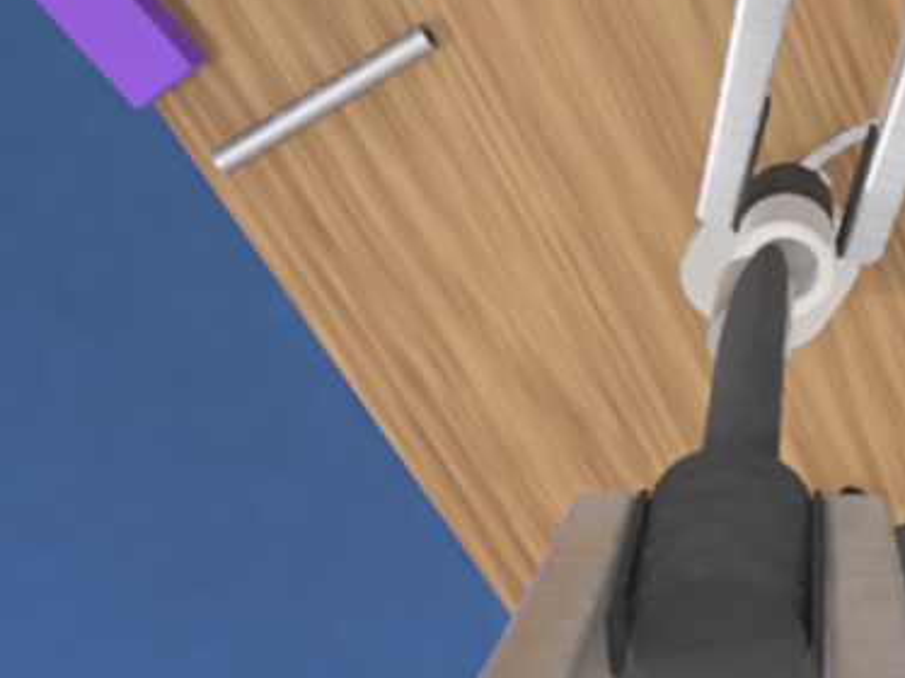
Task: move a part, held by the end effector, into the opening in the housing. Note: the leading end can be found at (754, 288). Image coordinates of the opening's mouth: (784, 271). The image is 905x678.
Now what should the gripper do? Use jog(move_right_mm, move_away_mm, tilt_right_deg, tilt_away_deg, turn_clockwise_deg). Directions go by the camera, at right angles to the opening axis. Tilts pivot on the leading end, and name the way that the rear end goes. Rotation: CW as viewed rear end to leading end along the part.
jog(4.3, 6.9, 0, -3, 0)
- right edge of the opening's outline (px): (819, 274)
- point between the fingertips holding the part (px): (731, 515)
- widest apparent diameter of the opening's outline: 70 px
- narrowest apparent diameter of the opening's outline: 64 px
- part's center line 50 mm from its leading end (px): (732, 513)
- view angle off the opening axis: 24°
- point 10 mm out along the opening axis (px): (783, 298)
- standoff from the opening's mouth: 22.4 mm
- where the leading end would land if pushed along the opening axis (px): (760, 228)
